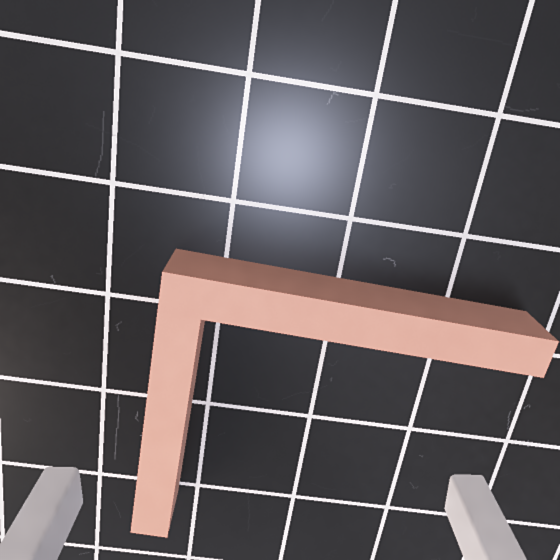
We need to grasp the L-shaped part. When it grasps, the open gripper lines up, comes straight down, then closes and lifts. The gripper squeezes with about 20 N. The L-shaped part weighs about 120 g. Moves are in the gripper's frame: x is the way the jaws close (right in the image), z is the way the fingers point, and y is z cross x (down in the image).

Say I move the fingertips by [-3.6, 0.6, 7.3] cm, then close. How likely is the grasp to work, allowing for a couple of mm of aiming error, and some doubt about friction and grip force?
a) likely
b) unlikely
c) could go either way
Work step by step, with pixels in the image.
Open fingertips: [55, 363] and [300, 368]
Their height above the table: 3.2 cm
Way in: clear.
Between the pads: nothing. They close 0.3 cm short of it.
Answer: b

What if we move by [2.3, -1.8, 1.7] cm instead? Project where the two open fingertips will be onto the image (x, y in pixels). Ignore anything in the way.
[176, 394] and [518, 402]

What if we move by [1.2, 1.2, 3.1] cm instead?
[154, 448] and [450, 453]

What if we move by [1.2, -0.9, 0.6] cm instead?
[132, 444] and [490, 451]
